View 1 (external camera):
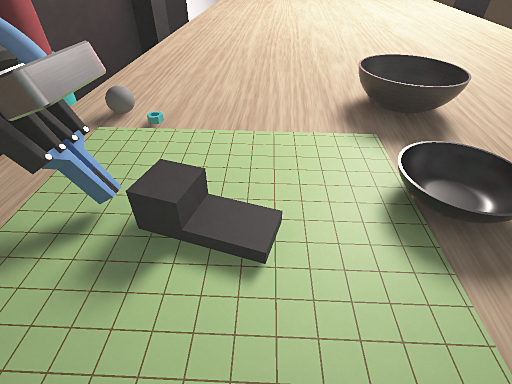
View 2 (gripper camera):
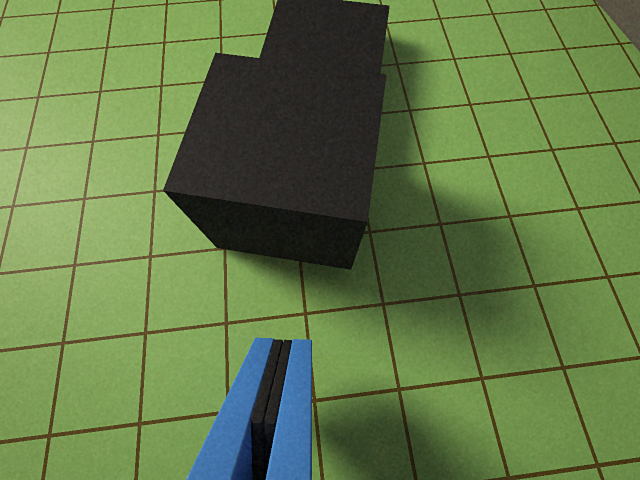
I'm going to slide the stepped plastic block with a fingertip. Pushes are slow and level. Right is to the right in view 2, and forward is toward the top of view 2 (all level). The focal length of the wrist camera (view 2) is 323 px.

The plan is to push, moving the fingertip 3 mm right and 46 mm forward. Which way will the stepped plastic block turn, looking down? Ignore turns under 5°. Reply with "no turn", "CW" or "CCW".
no turn

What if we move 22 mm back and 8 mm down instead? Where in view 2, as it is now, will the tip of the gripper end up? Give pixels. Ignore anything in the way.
(283, 458)

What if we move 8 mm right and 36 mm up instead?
(309, 381)

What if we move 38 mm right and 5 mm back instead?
(425, 392)
